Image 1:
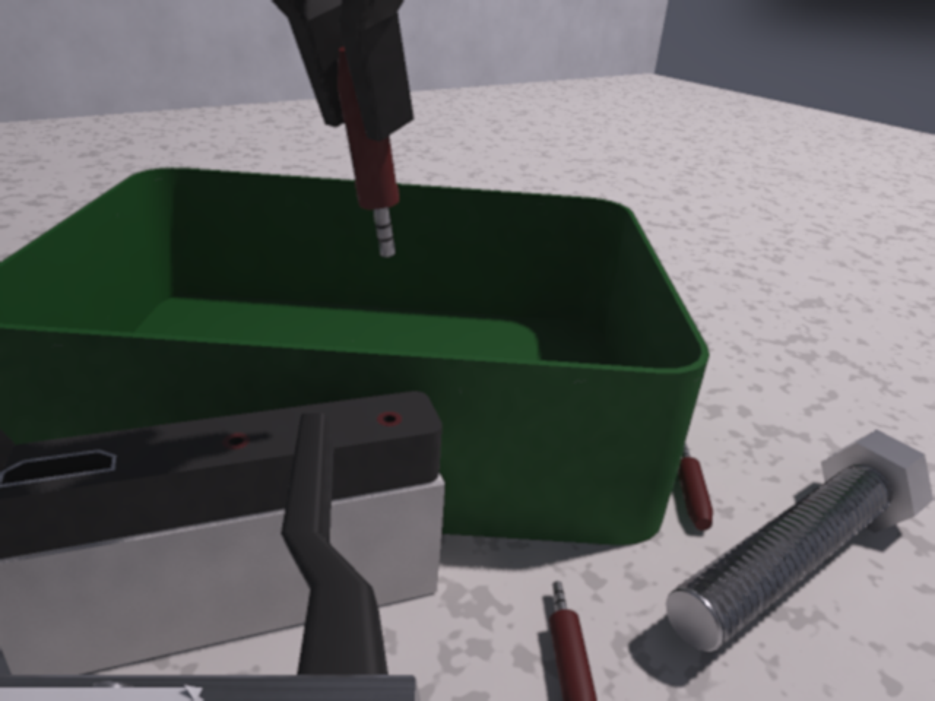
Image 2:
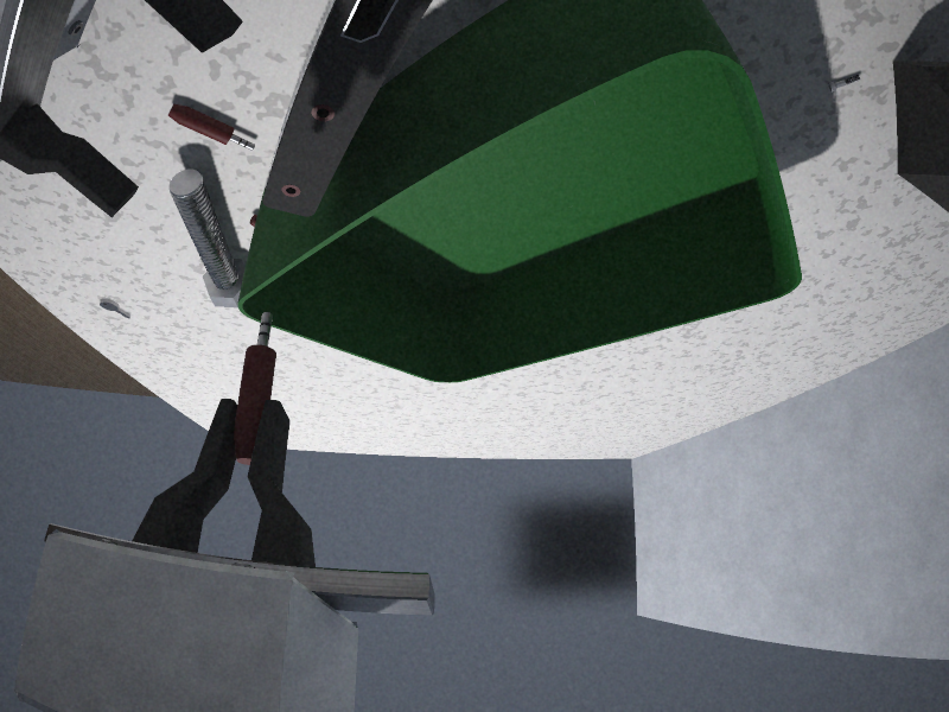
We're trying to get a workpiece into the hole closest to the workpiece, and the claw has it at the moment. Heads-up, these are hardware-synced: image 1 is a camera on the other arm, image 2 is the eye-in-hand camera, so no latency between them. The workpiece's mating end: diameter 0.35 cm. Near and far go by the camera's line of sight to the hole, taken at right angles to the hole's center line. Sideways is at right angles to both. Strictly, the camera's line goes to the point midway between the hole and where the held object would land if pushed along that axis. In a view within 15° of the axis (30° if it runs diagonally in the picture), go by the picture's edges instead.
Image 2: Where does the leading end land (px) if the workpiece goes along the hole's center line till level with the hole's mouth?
[292, 189]
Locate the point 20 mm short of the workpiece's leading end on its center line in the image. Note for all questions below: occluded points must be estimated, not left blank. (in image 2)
[258, 370]
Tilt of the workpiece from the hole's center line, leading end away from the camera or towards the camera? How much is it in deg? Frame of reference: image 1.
4 degrees away
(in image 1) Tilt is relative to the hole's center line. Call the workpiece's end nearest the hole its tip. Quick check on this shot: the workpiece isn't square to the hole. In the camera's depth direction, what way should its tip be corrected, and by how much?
Toward the camera, 4°
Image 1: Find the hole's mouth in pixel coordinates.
[389, 418]
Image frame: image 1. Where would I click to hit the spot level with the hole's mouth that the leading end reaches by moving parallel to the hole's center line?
[385, 418]
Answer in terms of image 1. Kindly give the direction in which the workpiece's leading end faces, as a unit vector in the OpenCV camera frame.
[0.08, 0.82, 0.57]
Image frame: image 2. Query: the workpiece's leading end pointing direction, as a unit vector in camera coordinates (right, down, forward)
[-0.06, -0.87, 0.49]
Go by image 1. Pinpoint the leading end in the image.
[387, 254]
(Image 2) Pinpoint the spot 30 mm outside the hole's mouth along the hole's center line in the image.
[275, 261]
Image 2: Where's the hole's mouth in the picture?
[291, 190]
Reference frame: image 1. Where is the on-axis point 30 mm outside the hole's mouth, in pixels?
[391, 324]
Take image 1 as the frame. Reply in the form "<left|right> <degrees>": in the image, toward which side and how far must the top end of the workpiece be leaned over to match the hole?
right 9
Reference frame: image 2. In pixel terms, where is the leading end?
[267, 313]
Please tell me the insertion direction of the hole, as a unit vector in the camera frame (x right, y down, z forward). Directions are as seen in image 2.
[0.00, -0.94, 0.34]
